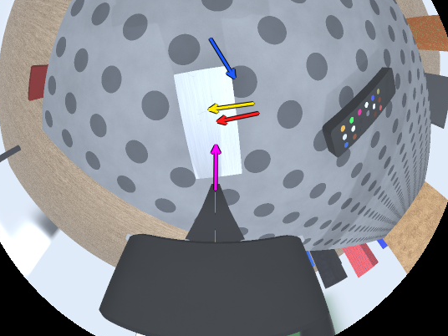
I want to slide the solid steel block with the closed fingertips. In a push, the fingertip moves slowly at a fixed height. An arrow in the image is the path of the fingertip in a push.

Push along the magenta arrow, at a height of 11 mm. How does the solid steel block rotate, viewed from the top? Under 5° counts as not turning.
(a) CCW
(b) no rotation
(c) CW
b
